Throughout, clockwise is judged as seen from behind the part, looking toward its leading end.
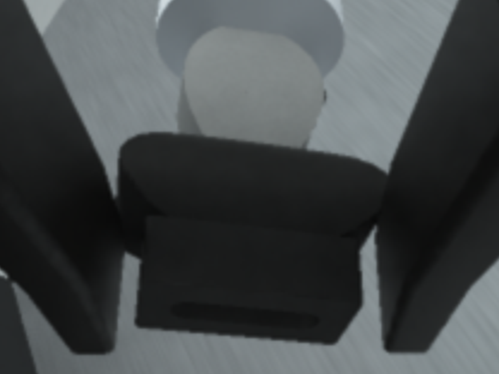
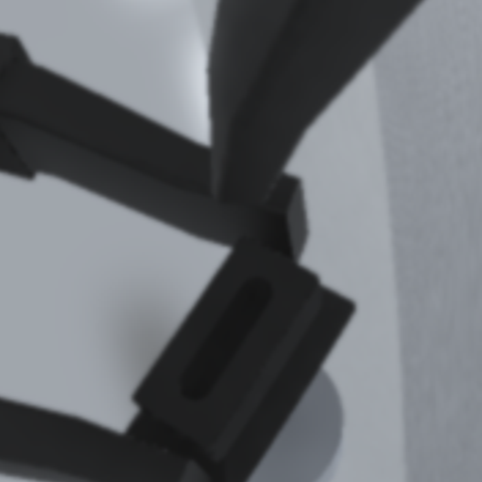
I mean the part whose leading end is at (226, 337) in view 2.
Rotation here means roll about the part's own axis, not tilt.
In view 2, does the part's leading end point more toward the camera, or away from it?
Toward
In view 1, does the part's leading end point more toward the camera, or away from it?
Toward
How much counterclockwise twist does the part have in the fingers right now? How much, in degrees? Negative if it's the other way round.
12
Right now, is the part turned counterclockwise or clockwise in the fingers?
Counterclockwise
